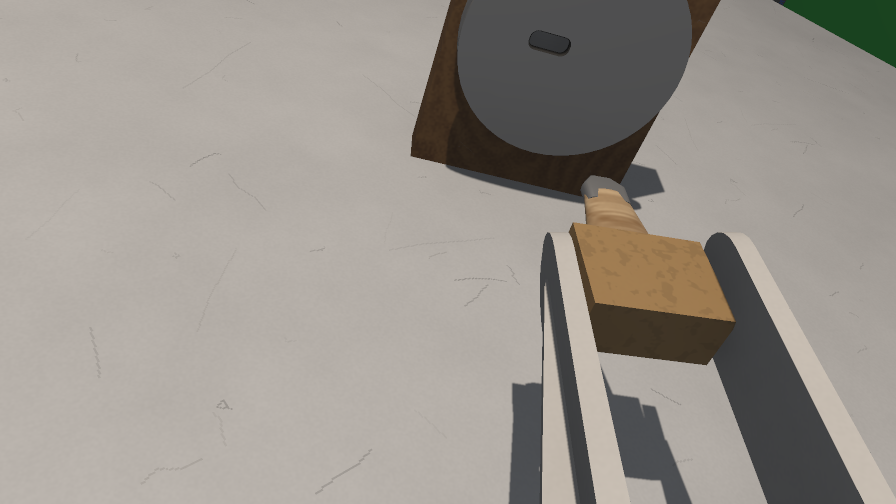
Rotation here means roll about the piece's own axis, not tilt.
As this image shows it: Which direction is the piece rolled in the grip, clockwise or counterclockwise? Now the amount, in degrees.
13 deg clockwise
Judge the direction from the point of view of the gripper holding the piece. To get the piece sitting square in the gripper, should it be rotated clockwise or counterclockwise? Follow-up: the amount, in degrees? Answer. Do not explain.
13 deg counterclockwise
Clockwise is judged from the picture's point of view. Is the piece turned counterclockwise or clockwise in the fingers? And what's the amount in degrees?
13 deg clockwise
